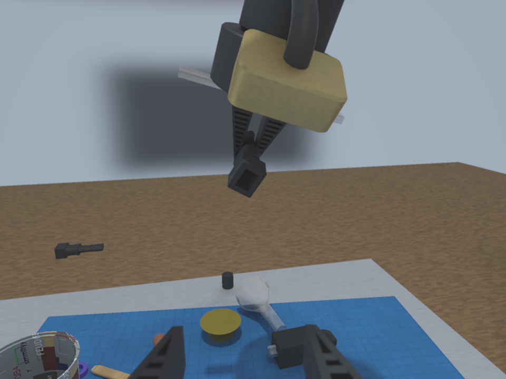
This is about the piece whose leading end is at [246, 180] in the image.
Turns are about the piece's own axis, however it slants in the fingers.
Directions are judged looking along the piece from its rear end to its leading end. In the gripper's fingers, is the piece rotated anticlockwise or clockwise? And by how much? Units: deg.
15° anticlockwise
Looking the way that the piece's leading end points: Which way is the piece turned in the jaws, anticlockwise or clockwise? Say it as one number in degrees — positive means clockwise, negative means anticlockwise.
-15
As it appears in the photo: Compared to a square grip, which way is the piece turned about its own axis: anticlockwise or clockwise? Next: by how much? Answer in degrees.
15° clockwise
